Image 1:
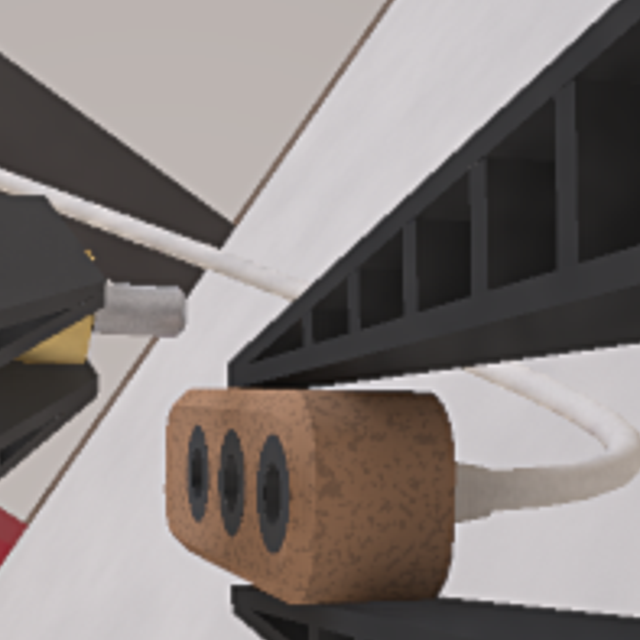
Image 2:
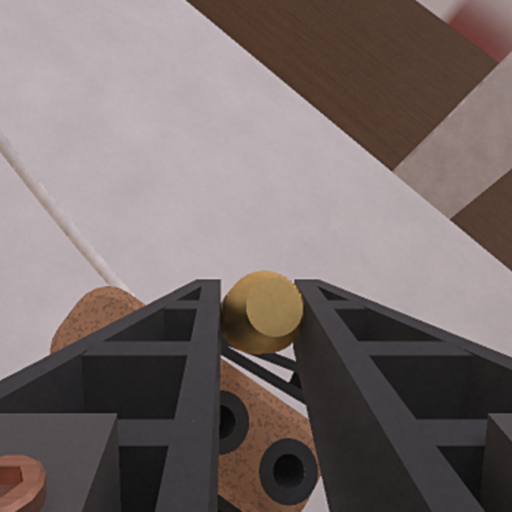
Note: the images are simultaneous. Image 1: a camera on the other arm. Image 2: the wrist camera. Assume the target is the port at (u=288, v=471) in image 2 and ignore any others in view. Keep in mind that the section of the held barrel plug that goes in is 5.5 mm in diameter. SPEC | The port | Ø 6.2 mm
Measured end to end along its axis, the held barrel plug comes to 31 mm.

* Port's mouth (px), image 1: (272, 494)
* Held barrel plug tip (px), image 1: (183, 313)
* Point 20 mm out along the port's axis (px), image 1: (67, 495)
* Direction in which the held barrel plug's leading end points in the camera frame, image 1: [0.98, 0.04, 0.18]
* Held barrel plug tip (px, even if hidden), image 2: (244, 321)
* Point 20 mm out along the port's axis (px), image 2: (316, 507)
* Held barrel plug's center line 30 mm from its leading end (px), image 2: (273, 307)
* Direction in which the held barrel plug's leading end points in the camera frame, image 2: [-0.10, 0.32, 0.94]
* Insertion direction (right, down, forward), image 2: [-0.09, 0.28, 0.96]
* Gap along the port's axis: 4 mm
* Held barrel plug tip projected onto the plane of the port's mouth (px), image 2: (242, 321)
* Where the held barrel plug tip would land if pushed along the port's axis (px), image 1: (218, 314)

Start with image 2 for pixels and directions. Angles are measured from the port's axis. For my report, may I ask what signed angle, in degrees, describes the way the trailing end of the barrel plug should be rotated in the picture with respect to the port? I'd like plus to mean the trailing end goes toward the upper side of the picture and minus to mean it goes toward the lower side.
-3°

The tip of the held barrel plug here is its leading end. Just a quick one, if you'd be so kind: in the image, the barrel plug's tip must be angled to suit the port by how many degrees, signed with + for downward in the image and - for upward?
-3°

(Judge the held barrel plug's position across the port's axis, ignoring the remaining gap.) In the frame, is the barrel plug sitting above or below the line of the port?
Above

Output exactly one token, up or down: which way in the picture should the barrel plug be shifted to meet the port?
down

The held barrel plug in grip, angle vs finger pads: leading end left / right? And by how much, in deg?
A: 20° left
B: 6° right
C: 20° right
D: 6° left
D

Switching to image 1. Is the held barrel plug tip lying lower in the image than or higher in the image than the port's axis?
Higher
